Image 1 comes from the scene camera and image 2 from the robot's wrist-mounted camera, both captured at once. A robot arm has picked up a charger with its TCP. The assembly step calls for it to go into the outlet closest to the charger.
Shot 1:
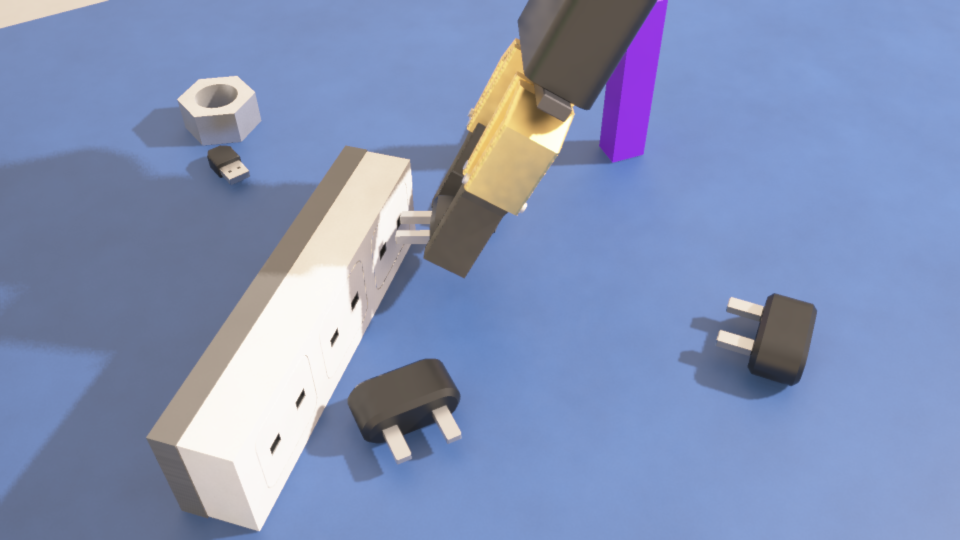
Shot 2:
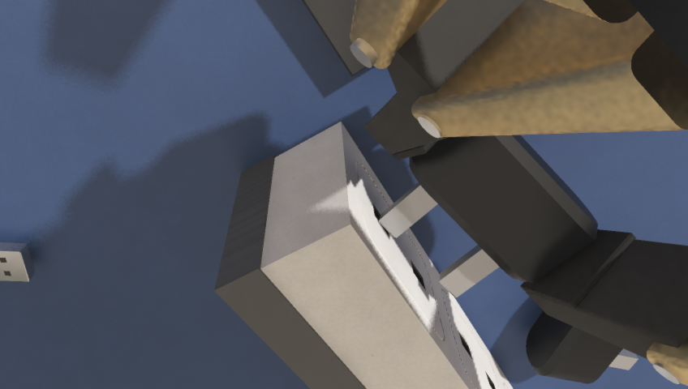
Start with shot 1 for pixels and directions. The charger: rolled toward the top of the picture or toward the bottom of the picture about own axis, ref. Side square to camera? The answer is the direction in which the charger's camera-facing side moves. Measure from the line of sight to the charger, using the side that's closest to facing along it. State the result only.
down
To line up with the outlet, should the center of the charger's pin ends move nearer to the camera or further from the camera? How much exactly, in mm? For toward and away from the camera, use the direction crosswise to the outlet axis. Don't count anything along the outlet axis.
further, 4 mm
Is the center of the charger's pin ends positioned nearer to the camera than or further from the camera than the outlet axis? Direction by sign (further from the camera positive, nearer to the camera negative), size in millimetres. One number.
-4
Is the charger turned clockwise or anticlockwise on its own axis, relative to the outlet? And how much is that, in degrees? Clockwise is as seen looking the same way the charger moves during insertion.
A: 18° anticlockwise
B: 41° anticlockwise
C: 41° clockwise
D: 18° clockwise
D
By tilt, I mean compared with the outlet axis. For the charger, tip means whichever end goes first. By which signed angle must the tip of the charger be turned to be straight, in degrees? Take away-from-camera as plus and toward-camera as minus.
+11°
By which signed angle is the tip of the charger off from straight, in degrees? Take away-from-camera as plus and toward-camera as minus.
-11°
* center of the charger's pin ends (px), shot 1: (398, 227)
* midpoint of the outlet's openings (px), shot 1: (391, 235)
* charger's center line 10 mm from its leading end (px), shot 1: (419, 227)
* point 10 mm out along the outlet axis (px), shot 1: (411, 239)
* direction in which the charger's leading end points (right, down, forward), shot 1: [-1.00, 0.01, 0.01]
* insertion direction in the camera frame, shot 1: [-0.96, -0.21, 0.21]
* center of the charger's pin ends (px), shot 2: (417, 257)
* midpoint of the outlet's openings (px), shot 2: (400, 248)
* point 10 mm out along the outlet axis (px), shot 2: (434, 232)
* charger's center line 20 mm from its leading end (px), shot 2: (478, 209)
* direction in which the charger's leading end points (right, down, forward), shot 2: [-0.68, 0.62, 0.38]
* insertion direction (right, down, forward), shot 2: [-0.86, 0.44, 0.24]
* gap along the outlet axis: 4 mm
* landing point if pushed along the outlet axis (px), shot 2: (403, 263)
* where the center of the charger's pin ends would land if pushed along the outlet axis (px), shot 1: (390, 225)
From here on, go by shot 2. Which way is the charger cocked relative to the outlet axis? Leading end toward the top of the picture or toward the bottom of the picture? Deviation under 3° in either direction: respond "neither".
down
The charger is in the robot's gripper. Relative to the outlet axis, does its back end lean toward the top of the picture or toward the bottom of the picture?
up
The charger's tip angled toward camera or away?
away
